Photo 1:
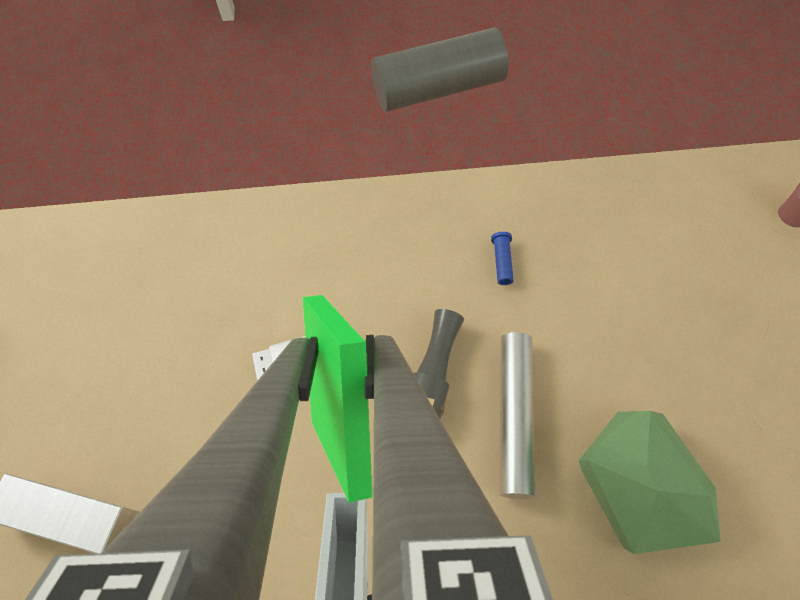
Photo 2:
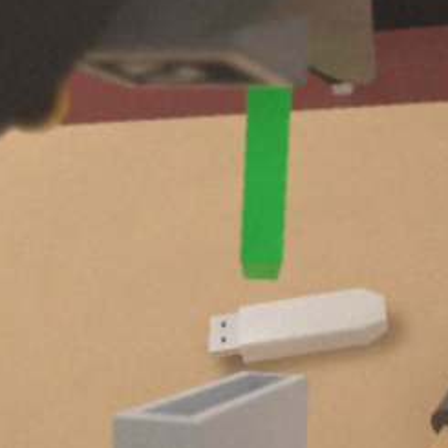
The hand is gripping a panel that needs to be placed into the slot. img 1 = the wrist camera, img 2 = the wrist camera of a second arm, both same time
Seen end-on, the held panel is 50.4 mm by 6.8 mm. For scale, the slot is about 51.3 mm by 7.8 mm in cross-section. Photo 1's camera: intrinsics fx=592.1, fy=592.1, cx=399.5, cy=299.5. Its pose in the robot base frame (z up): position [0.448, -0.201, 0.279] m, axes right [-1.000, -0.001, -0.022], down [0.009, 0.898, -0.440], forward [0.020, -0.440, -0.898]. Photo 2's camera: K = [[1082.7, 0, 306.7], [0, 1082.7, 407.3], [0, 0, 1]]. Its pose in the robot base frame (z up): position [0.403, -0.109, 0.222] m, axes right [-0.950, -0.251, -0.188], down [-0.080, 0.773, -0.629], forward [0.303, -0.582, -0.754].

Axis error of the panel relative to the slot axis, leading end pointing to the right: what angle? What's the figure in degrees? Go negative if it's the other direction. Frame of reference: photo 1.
0

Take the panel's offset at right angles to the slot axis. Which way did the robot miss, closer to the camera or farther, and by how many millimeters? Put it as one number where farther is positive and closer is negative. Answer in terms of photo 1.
+22 mm

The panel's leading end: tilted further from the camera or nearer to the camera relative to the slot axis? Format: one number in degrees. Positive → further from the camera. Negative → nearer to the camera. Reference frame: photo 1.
-5

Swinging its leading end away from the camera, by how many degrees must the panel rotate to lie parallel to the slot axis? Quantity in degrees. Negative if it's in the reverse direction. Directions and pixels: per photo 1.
5

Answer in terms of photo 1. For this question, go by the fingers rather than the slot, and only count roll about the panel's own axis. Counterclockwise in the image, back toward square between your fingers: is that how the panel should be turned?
No

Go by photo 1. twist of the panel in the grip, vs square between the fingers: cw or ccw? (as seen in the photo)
ccw

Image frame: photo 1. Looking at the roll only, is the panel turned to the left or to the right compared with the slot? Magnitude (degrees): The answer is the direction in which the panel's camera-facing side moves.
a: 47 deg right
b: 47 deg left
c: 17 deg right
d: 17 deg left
c

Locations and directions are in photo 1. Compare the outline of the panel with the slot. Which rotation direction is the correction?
Clockwise

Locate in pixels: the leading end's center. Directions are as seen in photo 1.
(338, 456)

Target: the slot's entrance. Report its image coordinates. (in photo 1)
(342, 556)

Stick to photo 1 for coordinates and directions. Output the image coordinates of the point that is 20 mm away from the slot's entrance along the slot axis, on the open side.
(338, 499)

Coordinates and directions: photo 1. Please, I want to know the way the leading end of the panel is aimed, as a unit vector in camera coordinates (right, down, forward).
[0.03, 0.96, 0.26]

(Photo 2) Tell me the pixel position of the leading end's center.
(260, 271)

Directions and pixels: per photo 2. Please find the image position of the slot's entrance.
(225, 391)

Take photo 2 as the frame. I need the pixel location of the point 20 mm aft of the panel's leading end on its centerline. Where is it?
(266, 158)

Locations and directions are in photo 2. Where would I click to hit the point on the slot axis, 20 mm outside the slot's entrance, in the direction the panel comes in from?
(228, 267)

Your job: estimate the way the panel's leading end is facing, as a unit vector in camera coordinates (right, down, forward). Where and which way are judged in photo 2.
[-0.05, 1.00, 0.06]

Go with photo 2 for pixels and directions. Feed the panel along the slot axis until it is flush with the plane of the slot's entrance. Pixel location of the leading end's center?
(258, 376)

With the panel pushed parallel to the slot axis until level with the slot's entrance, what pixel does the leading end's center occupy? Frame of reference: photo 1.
(341, 505)

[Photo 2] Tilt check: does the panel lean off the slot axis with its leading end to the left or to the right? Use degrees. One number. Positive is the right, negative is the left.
-1
